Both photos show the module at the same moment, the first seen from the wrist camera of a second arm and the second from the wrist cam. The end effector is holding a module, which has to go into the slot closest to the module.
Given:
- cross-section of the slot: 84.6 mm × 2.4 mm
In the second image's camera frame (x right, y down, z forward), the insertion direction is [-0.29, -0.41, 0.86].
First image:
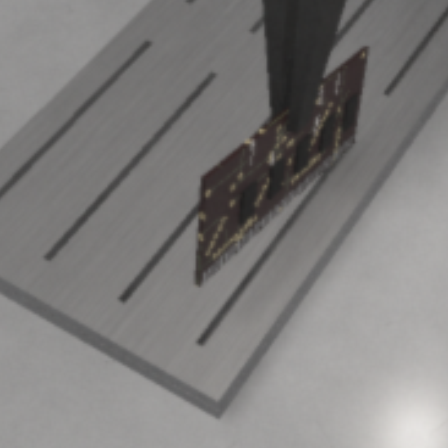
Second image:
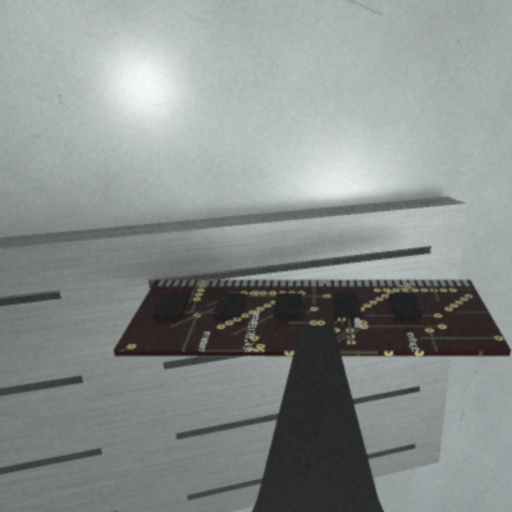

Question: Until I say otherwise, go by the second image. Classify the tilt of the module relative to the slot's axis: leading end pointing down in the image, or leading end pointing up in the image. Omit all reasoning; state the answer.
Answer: up

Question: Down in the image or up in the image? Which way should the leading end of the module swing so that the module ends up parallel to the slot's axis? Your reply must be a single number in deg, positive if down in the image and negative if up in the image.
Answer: 6

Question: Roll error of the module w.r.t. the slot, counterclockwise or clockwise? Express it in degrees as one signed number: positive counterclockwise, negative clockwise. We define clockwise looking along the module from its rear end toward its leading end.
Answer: 0
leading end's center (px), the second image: [313, 281]
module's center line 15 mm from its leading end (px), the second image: [312, 309]
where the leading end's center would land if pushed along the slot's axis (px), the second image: [299, 266]
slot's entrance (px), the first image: [281, 234]
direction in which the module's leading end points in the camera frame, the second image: [0.00, -0.53, 0.85]
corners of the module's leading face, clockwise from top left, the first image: [198, 281], [346, 144], [351, 145], [204, 284]
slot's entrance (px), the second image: [300, 265]
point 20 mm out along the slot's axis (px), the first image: [283, 194]

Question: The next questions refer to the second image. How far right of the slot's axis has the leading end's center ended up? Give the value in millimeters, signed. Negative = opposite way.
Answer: -0.1
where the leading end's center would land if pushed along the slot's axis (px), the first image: [281, 234]
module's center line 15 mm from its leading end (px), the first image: [287, 163]
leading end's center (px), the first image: [282, 206]
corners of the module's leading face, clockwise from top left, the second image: [163, 279], [462, 279], [461, 284], [164, 284]

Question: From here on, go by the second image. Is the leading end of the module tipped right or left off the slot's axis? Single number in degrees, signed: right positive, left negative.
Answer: 17

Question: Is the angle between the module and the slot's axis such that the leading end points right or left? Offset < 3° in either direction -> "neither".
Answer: right
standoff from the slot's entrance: 13.6 mm

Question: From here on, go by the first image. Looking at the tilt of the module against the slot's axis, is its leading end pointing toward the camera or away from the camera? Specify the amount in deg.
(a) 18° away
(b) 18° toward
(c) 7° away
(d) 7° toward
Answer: b

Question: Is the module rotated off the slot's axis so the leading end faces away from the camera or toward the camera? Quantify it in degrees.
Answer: 18° toward

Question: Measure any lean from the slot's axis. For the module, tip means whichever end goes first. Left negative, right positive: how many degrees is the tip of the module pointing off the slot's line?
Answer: -3°
